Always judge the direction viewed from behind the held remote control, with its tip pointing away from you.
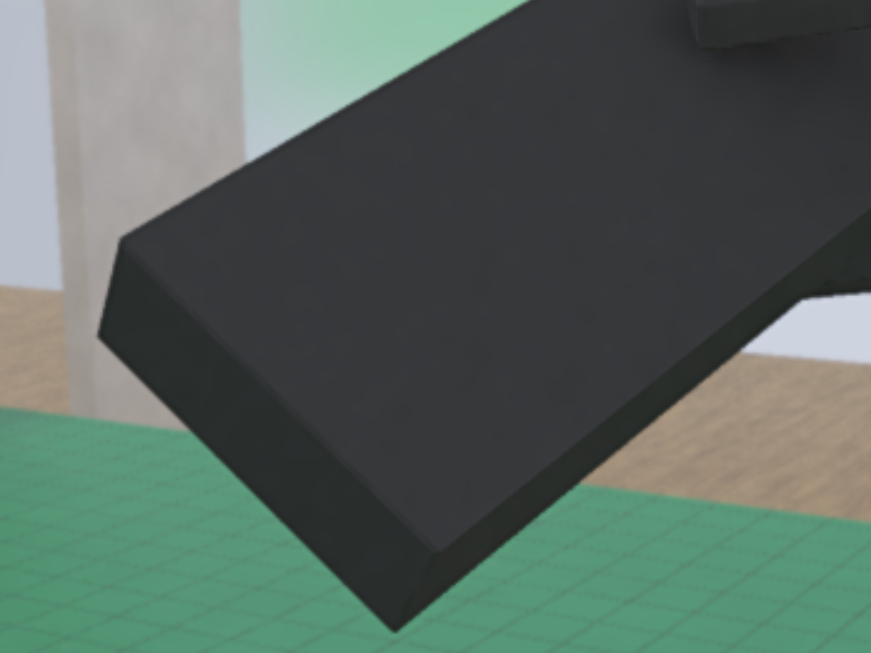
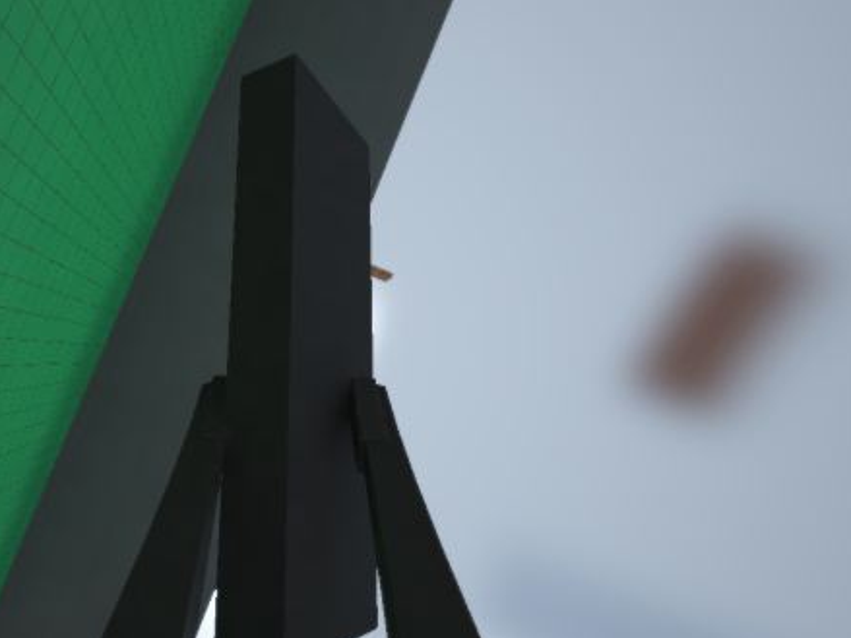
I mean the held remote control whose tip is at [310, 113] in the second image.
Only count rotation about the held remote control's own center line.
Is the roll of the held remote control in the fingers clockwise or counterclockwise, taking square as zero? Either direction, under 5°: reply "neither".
counterclockwise
